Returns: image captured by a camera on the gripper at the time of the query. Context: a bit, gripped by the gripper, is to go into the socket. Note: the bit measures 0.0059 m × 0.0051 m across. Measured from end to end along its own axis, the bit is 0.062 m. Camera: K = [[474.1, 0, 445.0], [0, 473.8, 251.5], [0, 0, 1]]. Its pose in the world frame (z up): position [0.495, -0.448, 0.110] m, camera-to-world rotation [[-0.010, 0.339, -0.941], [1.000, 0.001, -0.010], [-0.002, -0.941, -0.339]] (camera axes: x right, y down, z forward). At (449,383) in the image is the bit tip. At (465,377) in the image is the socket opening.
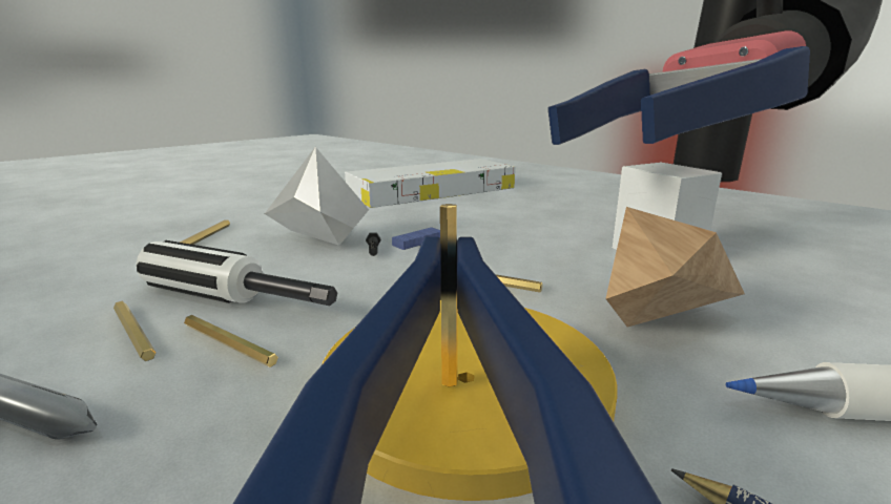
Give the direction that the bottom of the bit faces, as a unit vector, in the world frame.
[0.09, 0.01, -1.00]
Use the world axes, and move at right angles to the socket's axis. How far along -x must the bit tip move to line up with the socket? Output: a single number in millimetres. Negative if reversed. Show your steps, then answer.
Move right ≈ 5.7 mm, along [0.02, 1.00, 0.00]
Move to the far side ≈ 4.9 mm, along [-1.00, 0.02, 0.00]
x: 5.7 × 0.02 + 4.9 × -1.0 = -4.8 mm
Final answer: 4.8
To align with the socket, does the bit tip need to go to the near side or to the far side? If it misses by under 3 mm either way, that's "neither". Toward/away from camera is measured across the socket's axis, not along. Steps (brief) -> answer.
Bottom at (449,383), socket at (465,377)
Gap along the axis ≈ 1.0 mm
Pushed straight in, it lands at (449,385)
Its miss has a component of 8.4 px to the near side
Scale that way ≈ 1.69 px/mm
Offset = 8.4 / 1.69 = 5.0 mm
Final answer: Far side
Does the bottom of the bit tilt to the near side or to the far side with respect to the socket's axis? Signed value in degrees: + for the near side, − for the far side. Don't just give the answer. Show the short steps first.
If it were straight, the bit would be seen about 55° from end-on
It's seen about 60° from end-on
Its rear end leans 60 - 55 = 5° to the far side, so its bottom points to the near side
Final answer: 5
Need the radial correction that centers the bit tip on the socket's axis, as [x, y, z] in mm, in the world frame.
[-4.8, 5.8, 0.0]
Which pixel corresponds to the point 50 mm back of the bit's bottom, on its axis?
(448,243)
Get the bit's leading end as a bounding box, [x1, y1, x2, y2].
[442, 379, 457, 387]
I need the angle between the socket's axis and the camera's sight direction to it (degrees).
55°
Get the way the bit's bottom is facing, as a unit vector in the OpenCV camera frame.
[0.01, 0.97, 0.25]
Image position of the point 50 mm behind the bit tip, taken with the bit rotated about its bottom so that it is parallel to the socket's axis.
(449,247)
